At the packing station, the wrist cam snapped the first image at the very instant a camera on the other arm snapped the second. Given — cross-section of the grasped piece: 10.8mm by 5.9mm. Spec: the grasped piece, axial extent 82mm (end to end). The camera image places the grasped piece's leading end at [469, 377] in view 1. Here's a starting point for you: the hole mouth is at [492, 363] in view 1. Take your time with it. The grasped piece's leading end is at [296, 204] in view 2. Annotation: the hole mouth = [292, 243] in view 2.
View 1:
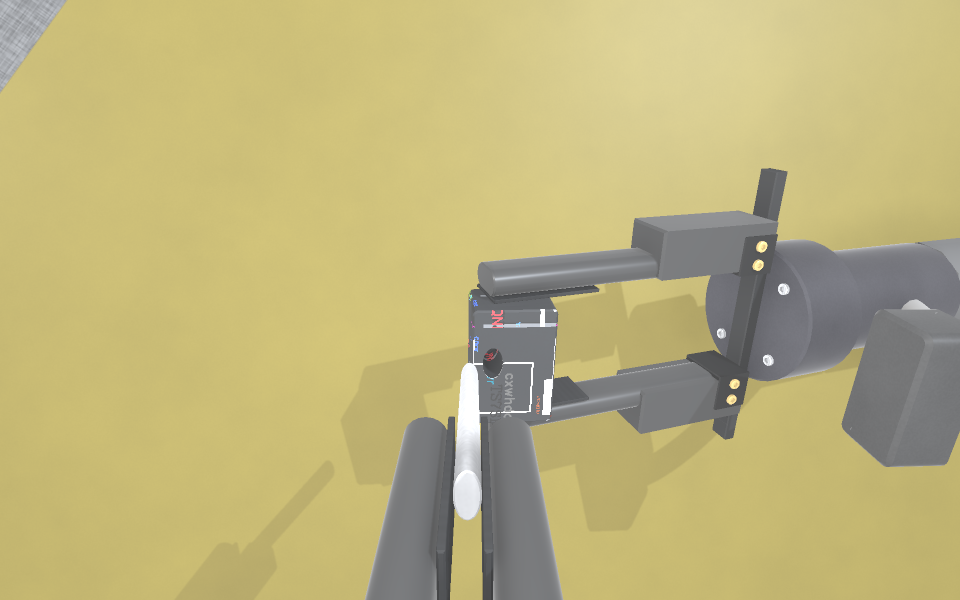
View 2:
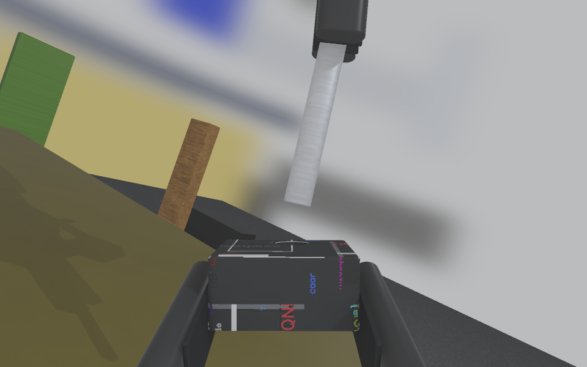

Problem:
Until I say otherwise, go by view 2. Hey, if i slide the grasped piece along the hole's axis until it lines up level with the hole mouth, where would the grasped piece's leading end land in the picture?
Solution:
[296, 238]
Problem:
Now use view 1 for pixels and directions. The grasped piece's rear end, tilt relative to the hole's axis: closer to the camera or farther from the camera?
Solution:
closer
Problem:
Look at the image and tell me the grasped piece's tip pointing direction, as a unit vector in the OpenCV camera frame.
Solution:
[-0.01, -0.15, 0.99]
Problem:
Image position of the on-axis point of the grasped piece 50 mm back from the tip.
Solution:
[468, 434]
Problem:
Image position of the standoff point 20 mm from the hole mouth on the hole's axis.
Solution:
[499, 391]
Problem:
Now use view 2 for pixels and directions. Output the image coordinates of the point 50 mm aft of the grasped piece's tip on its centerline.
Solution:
[324, 82]
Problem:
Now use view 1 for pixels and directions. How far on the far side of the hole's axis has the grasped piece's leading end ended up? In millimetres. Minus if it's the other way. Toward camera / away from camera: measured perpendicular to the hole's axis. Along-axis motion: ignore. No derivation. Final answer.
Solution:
-3.5
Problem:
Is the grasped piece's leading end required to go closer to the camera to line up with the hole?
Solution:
no
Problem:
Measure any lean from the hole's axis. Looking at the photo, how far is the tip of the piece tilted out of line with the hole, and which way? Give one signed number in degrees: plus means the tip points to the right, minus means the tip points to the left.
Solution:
2°
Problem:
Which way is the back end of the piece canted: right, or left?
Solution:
It's canted left.
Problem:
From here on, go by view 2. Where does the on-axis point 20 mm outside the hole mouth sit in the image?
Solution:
[292, 188]
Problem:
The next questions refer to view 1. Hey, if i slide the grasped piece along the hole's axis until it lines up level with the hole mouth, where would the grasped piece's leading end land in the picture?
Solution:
[467, 359]
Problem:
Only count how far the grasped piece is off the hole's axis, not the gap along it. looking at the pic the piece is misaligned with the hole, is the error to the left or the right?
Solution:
to the left
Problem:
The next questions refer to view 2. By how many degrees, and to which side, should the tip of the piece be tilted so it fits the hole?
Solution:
12° to the right
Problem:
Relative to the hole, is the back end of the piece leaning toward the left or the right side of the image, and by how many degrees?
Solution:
Toward the right side, 12 degrees
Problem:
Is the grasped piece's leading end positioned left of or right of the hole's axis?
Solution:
right
